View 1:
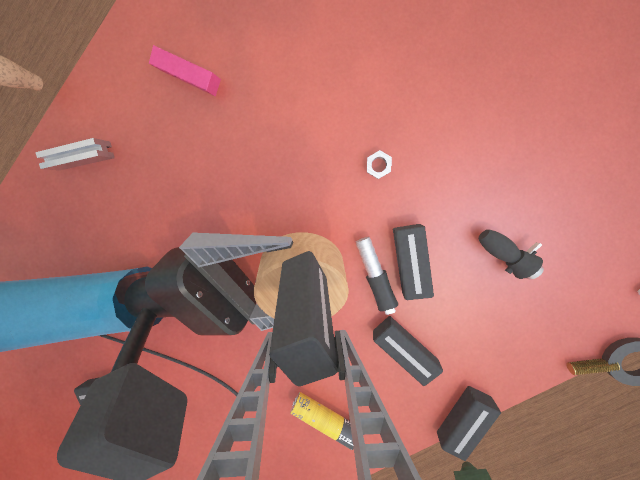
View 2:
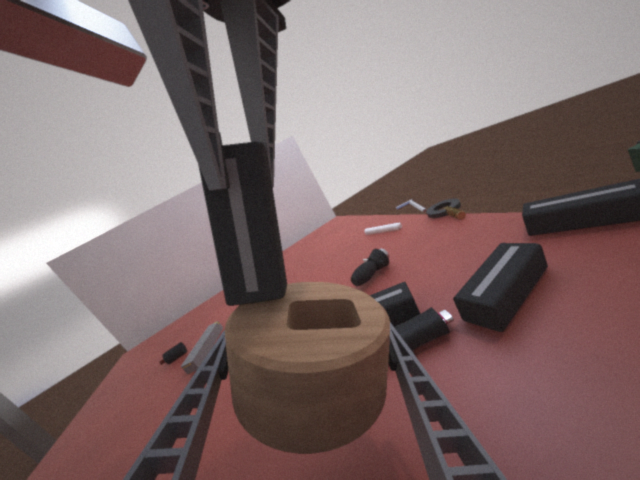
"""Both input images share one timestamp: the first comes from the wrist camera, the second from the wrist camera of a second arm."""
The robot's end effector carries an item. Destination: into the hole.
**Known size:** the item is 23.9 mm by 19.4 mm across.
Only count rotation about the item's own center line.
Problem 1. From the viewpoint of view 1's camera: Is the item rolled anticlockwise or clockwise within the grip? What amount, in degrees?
26° anticlockwise
